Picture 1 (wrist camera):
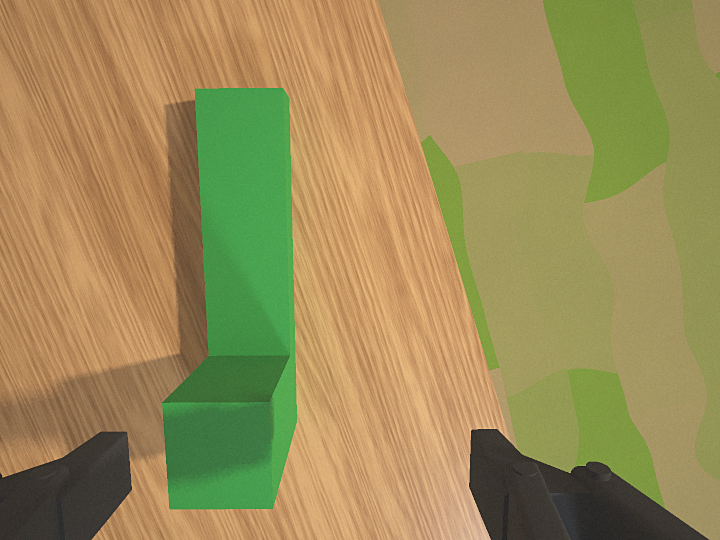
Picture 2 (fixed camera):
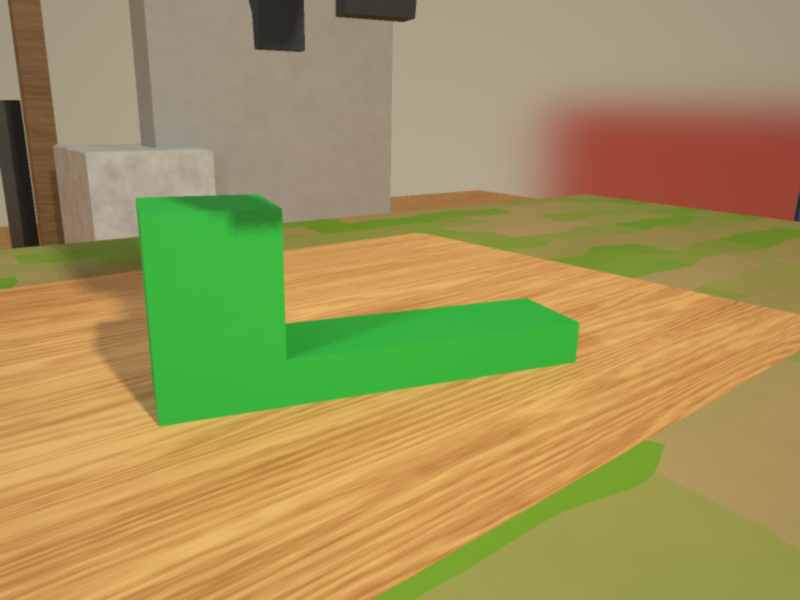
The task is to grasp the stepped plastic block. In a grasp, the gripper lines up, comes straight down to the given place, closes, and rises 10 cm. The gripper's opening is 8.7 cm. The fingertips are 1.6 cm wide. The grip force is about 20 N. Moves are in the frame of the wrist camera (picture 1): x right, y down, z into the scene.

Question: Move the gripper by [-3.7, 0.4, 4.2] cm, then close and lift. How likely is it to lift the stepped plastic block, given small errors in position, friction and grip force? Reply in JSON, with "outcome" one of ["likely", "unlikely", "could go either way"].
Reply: {"outcome": "unlikely"}

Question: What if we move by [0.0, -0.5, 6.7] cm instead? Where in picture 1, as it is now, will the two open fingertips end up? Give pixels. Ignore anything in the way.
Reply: [215, 377] and [429, 376]

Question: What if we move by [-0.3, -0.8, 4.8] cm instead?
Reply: [189, 383] and [428, 382]

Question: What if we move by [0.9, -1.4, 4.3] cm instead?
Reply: [220, 369] and [466, 368]

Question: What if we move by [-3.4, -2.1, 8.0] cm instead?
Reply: [146, 333] and [346, 332]

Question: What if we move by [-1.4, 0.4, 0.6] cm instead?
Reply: [91, 465] and [414, 463]

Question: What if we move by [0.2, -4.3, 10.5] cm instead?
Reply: [245, 282] and [421, 282]

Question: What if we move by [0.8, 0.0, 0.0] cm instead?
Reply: [161, 461] and [501, 459]
